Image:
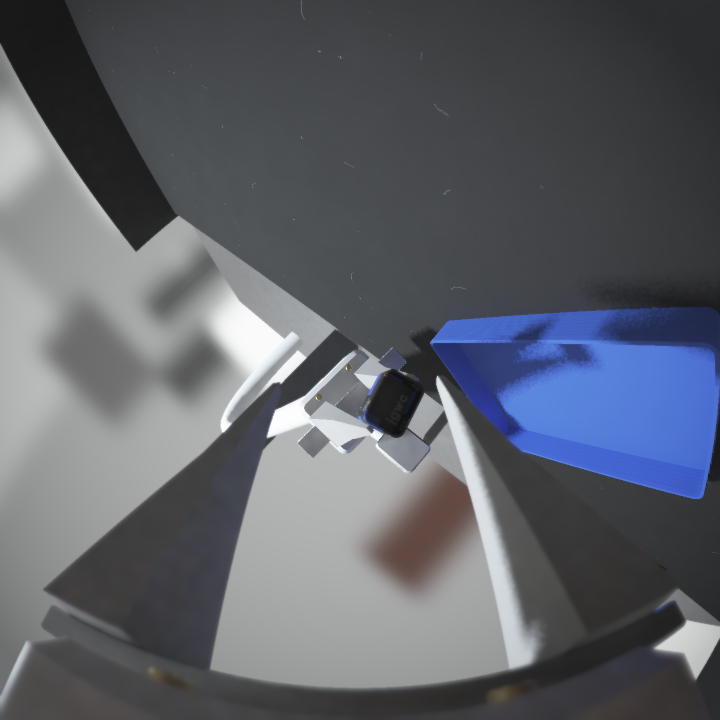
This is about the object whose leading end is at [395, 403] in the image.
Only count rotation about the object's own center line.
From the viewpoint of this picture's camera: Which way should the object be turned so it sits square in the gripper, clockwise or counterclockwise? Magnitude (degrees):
Clockwise, 16°

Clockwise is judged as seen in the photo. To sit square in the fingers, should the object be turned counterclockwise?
No
